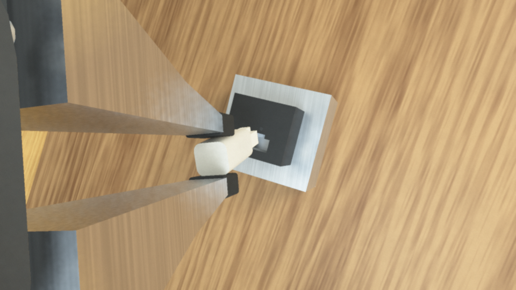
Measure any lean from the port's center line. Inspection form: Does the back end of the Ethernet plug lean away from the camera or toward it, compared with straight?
The back end leans 4° toward the camera.
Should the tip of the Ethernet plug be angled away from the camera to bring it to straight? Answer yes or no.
no
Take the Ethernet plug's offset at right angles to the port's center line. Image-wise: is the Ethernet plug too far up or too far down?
Too far up
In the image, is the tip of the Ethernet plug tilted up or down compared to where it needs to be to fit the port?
up
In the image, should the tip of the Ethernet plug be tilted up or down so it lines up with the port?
down
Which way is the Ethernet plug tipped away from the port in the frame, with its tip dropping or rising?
rising
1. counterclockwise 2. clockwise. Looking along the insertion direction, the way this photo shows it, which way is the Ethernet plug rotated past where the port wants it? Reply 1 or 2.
1
